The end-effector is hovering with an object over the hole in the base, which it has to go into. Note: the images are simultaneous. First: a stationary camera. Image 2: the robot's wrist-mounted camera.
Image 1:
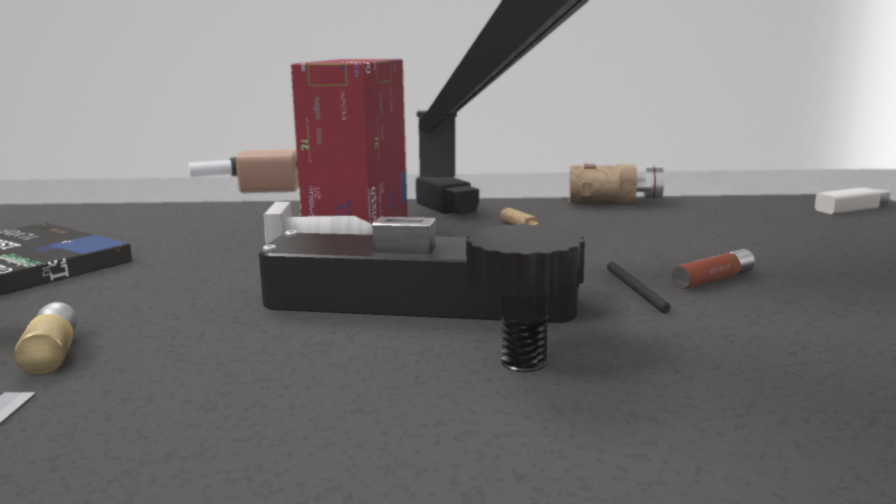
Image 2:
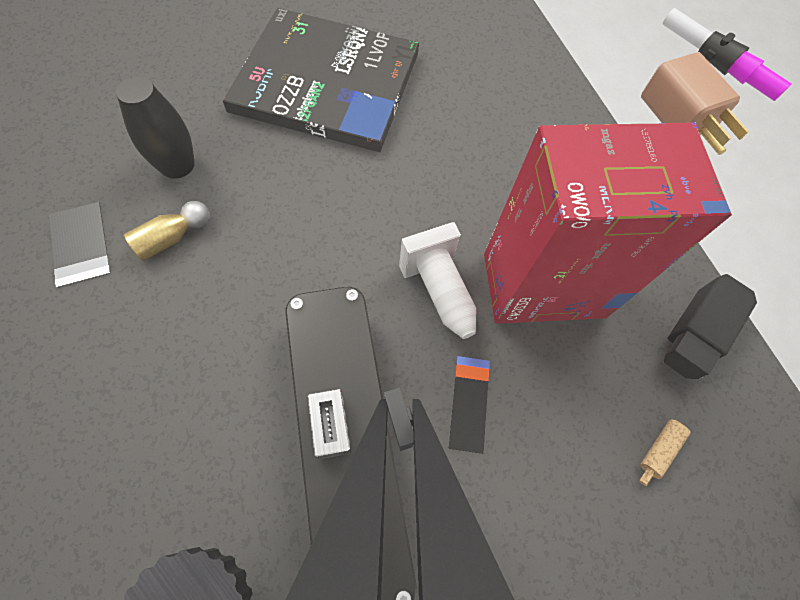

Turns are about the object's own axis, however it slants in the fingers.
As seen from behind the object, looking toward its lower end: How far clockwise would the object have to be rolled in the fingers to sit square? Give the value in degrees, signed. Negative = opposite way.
17
